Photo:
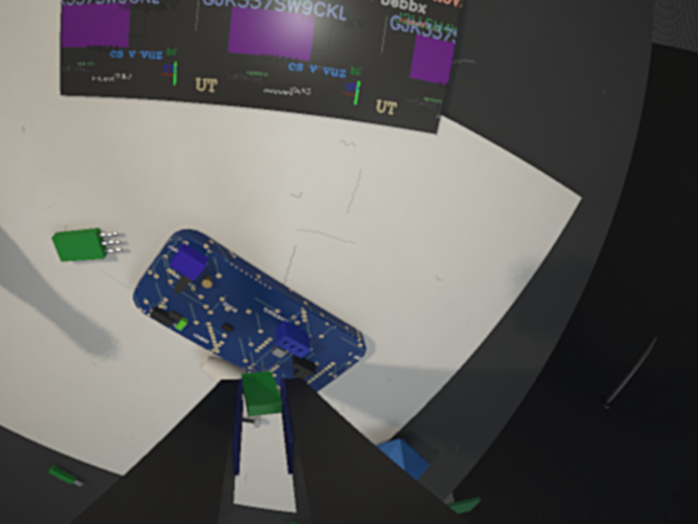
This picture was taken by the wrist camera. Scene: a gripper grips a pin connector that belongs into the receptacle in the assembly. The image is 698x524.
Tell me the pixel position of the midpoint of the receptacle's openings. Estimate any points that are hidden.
(293, 347)

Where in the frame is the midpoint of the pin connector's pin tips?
(253, 366)

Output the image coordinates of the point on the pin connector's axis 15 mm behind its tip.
(259, 387)

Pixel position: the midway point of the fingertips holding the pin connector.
(261, 392)

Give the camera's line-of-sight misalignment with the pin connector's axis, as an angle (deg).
31

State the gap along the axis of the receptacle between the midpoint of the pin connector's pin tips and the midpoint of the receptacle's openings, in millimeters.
1.9

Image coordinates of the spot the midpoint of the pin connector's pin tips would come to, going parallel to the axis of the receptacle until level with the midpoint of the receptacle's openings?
(254, 363)

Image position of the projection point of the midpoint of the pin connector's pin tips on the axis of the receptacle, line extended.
(293, 350)

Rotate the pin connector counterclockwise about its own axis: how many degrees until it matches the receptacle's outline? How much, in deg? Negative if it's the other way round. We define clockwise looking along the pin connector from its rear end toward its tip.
-37

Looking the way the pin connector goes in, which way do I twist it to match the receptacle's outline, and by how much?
Clockwise, 37°

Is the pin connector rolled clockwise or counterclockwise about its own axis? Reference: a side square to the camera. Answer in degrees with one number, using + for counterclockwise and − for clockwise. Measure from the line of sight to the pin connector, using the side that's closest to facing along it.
-10

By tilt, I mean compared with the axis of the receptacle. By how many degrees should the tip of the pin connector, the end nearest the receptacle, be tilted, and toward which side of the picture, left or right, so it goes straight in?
10° to the right

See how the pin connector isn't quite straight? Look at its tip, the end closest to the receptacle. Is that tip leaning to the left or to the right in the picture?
Left

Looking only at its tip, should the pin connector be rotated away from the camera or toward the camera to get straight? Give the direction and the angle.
Toward the camera, 18°

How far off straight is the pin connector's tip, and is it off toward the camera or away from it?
18°, away from the camera

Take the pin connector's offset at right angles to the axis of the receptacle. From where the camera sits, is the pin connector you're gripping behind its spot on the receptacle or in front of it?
Behind
